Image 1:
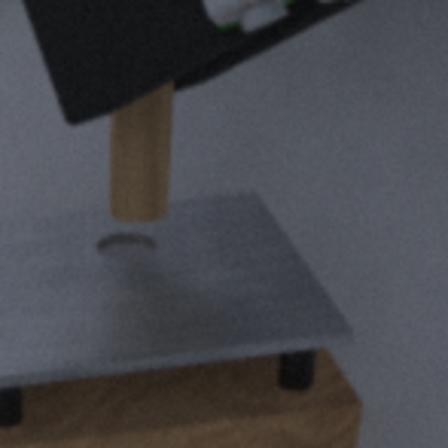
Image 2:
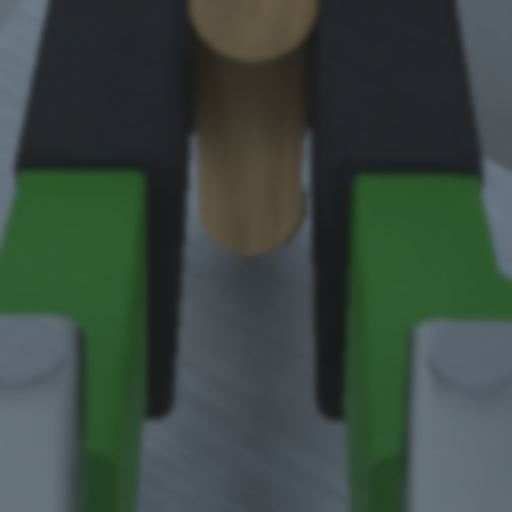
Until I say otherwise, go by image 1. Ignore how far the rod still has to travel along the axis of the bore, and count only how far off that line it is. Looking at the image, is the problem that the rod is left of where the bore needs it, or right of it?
It's right of it.

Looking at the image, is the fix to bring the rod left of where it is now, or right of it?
The fix is to bring it left.

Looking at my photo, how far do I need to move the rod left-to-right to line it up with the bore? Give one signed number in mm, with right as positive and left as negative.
-1.7 mm

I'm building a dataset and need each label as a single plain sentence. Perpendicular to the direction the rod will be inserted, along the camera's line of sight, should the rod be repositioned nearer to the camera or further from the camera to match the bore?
It should be repositioned further from the camera.

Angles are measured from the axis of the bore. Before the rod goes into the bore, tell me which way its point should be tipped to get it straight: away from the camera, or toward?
Away

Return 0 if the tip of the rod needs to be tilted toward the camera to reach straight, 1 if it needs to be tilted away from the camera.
1

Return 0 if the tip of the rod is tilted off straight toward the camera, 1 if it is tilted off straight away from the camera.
0
